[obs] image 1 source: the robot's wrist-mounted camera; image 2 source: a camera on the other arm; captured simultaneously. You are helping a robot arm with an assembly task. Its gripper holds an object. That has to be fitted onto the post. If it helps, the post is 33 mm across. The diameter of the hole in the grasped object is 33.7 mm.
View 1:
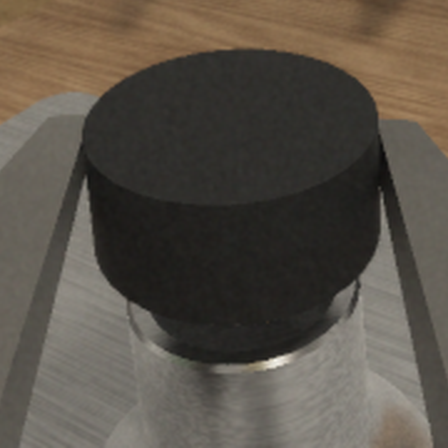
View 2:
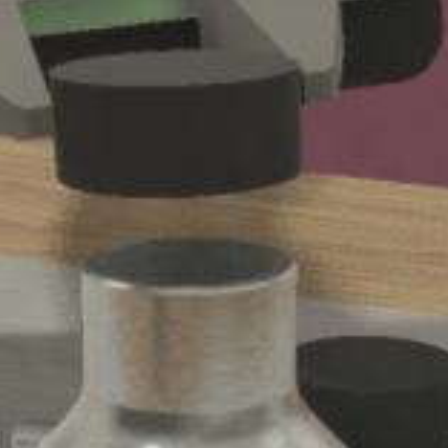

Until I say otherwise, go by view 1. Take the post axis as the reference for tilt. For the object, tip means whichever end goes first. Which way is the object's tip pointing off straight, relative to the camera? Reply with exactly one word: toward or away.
away

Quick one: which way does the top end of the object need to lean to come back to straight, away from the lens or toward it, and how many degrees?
Away from the lens, 2°

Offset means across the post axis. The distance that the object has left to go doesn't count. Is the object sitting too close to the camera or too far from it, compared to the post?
Too close

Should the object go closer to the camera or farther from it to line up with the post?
Farther

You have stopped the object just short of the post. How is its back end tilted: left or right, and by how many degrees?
Right, 2°
